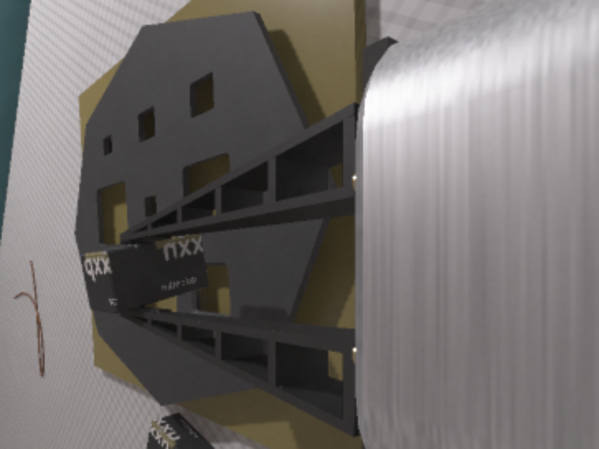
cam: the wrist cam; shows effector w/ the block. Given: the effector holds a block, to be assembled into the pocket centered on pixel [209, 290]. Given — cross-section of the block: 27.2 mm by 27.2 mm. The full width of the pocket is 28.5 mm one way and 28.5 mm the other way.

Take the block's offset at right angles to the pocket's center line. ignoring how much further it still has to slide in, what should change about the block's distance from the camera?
make it farther

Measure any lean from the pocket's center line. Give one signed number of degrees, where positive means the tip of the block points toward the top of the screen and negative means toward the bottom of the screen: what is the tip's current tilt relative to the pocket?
8

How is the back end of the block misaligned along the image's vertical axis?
Tilted down

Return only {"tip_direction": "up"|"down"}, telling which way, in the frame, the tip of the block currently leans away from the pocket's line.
{"tip_direction": "up"}

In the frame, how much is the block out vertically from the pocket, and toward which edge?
17 mm, toward the top edge
